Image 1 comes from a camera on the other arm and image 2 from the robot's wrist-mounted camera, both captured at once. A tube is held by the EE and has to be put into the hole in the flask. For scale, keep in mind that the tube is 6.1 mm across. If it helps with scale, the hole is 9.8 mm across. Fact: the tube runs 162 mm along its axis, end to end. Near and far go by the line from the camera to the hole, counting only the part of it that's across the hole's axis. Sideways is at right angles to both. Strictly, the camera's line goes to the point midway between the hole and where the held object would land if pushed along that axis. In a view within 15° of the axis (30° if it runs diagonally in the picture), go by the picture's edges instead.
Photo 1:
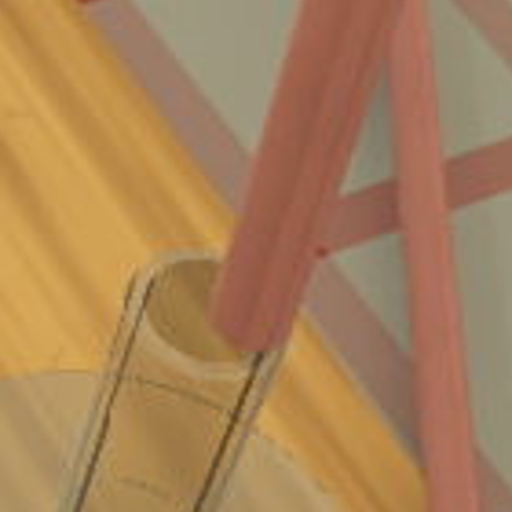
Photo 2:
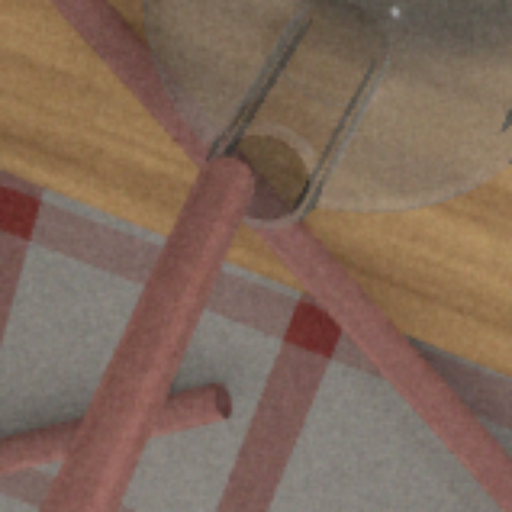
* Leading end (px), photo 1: [249, 320]
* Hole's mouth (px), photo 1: [209, 310]
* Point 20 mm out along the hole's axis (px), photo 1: [280, 119]
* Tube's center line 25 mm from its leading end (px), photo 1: [334, 55]
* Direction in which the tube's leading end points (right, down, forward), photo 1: [-0.08, 0.60, 0.79]
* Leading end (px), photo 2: [225, 183]
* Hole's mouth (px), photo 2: [262, 178]
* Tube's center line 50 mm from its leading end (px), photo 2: [102, 458]
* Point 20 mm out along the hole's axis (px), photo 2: [208, 272]
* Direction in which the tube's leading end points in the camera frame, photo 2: [0.35, -0.62, 0.70]
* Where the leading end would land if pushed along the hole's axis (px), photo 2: [231, 173]
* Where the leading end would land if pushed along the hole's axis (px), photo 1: [242, 338]
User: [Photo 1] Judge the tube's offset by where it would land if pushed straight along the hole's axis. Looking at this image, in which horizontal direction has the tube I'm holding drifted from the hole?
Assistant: To the right.
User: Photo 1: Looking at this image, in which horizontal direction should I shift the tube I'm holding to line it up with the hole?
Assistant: To the left.
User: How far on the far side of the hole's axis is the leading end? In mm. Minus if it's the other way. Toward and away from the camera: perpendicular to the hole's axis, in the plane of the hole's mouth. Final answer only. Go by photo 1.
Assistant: -1.5
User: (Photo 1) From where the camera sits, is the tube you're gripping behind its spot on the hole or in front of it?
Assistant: In front
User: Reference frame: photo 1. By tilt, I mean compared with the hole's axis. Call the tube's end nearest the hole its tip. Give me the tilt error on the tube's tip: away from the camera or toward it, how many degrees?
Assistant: Toward the camera, 2°
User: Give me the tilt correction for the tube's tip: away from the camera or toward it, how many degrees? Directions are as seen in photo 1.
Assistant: Away from the camera, 2°
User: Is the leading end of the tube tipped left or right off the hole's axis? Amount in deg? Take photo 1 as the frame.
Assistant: Right, 3°
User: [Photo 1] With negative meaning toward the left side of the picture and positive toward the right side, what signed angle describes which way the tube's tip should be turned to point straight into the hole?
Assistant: -3°
